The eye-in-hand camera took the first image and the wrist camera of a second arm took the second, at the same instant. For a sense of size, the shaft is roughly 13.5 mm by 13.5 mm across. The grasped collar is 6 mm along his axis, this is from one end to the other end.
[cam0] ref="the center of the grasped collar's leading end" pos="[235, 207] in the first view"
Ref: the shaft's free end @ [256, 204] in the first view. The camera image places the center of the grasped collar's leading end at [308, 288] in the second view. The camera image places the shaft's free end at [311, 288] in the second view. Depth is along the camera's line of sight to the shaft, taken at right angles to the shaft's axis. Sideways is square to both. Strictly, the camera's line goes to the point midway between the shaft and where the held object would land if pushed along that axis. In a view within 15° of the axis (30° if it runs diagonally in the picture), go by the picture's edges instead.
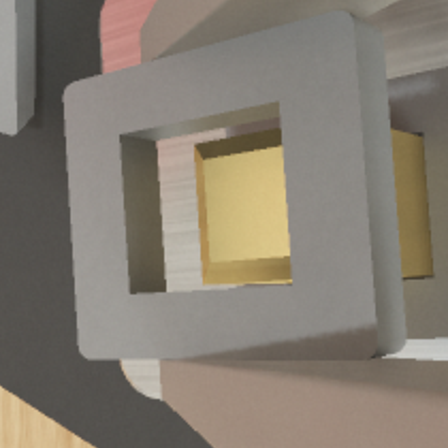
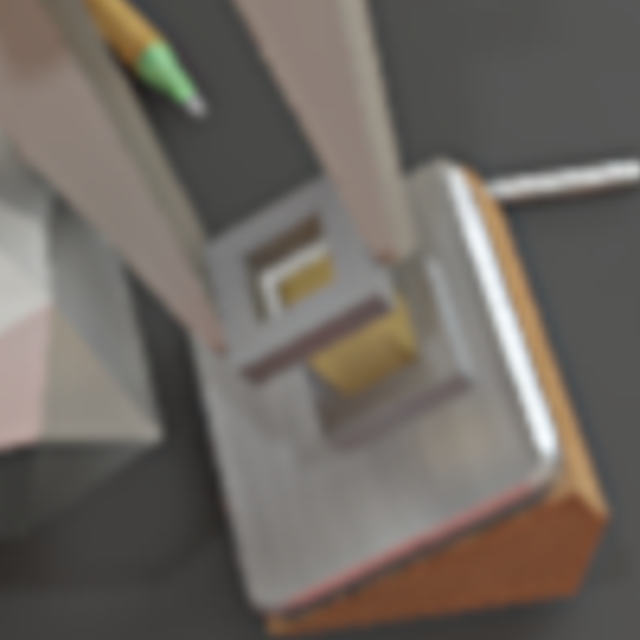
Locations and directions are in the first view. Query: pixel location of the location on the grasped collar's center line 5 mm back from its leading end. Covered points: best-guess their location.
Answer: [206, 204]
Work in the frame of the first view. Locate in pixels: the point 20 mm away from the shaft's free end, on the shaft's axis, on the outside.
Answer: [124, 192]
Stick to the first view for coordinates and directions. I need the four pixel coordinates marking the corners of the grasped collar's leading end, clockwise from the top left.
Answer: [100, 93], [383, 21], [409, 354], [117, 354]
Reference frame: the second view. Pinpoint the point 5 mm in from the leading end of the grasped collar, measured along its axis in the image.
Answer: [291, 272]
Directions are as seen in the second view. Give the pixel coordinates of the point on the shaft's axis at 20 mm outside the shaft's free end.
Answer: [243, 225]
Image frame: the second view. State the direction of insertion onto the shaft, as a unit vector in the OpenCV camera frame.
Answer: [0.56, 0.34, 0.76]
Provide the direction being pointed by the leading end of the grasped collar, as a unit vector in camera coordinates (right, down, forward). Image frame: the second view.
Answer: [0.56, 0.36, 0.75]
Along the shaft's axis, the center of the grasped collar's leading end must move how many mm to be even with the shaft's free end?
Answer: 2 mm
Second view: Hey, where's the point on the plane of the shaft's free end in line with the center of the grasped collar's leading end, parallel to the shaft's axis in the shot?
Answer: [314, 293]
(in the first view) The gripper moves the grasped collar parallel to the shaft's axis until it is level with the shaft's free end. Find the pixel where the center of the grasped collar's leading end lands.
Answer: [244, 208]
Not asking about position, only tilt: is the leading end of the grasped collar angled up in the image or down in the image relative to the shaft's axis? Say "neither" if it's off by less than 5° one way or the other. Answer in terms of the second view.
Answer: neither
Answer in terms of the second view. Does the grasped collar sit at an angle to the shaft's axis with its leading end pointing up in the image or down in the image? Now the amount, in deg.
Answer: Down, 1°
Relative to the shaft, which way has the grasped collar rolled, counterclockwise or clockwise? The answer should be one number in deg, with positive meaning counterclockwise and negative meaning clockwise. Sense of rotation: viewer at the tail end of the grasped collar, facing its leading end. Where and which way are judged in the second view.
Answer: 0
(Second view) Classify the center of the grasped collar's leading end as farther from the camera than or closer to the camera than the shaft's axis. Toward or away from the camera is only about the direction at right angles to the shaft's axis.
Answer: Closer
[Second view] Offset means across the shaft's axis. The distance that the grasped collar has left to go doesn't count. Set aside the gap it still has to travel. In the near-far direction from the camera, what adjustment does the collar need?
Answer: Move it farther from the camera.
